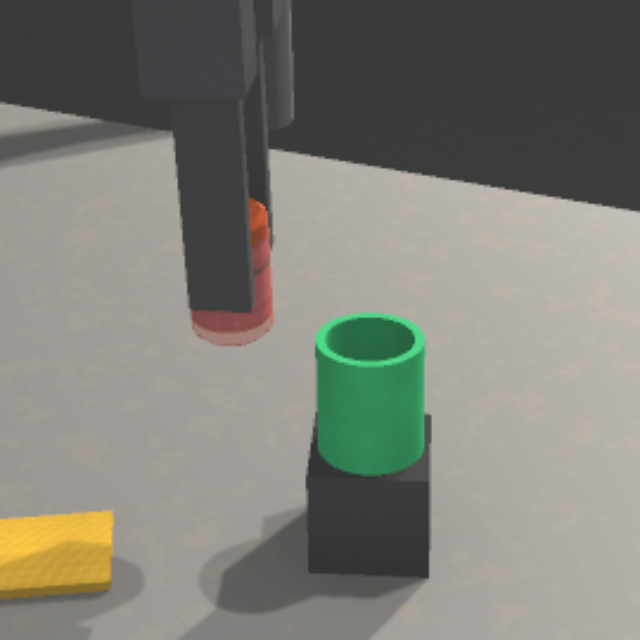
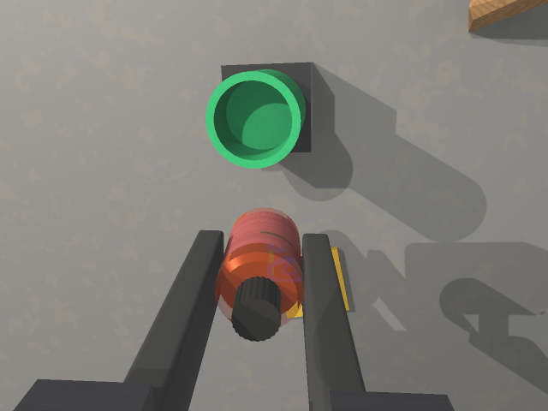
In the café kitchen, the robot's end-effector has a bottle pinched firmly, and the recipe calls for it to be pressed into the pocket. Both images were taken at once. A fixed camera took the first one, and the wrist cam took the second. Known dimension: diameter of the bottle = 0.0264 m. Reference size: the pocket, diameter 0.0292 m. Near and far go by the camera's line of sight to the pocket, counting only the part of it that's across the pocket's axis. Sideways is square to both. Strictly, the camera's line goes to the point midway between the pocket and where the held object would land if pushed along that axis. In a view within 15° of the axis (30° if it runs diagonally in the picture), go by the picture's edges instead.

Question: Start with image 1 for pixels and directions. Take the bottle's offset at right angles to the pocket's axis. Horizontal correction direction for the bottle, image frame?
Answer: right
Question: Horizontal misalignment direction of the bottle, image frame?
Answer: left
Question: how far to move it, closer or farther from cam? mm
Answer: closer, 1.0 mm
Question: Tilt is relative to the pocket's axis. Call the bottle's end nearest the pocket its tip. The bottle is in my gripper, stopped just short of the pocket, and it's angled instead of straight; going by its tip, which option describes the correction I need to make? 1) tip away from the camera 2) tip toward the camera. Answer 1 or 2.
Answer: 2
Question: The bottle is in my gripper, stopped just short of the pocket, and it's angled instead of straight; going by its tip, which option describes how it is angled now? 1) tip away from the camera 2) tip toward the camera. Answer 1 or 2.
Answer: 1
